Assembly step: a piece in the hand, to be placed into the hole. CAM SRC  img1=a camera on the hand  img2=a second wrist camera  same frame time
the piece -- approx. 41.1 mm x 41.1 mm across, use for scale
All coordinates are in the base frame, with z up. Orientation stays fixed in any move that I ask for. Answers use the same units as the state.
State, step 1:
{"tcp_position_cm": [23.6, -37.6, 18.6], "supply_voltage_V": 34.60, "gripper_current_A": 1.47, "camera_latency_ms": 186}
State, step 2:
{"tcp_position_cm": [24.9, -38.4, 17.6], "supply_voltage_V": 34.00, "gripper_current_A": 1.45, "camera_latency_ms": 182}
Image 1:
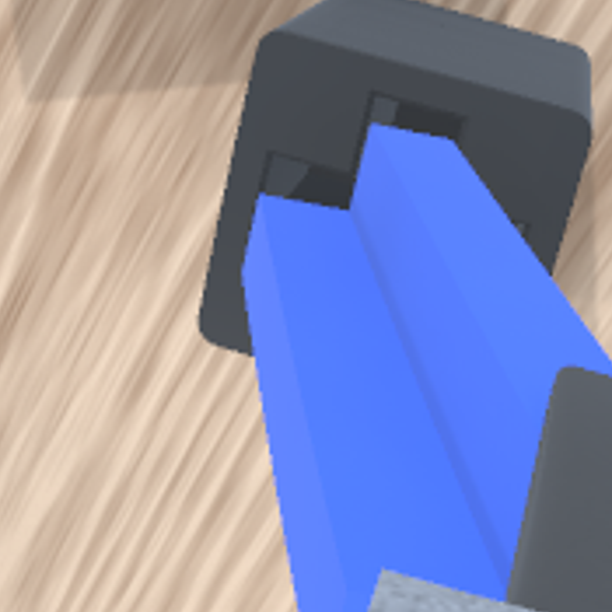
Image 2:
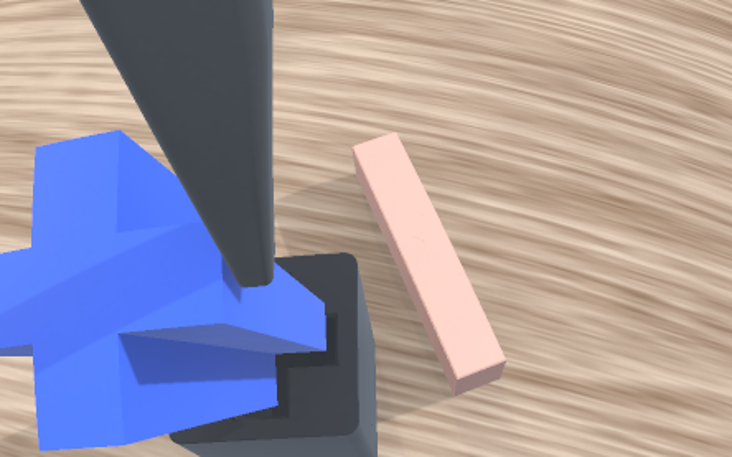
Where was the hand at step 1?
[23.6, -37.6, 18.6]

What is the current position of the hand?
[24.9, -38.4, 17.6]
